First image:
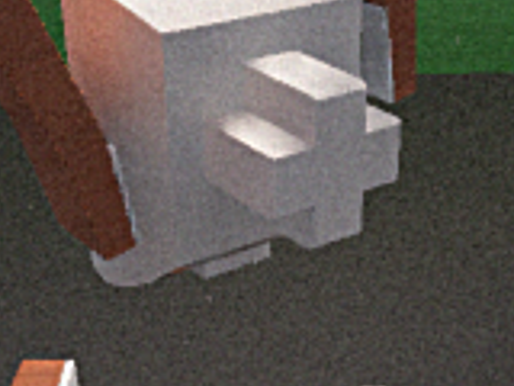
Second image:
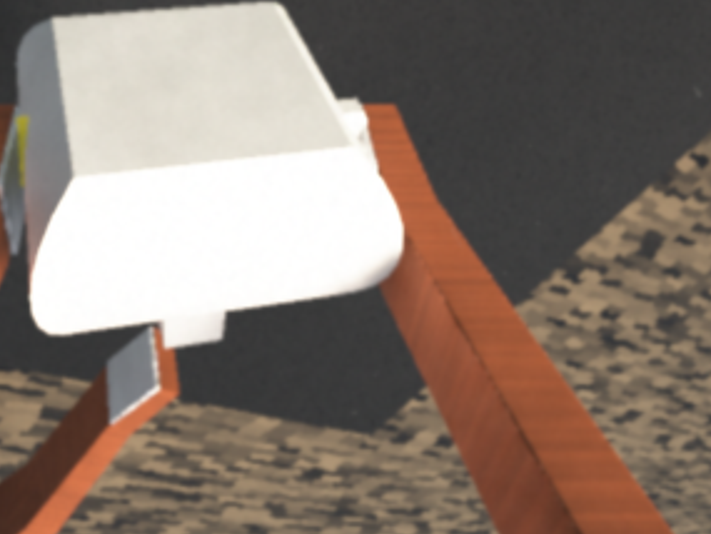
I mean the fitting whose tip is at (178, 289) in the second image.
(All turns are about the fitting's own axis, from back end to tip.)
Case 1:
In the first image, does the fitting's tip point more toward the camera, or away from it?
Toward
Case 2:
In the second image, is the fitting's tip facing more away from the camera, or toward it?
Away
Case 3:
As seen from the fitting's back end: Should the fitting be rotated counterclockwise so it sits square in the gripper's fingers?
No
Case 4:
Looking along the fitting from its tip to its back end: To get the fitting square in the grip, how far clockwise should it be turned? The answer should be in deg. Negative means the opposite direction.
-11.7
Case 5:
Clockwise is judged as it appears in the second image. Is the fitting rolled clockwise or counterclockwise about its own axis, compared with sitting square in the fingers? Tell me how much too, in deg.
11.7° counterclockwise
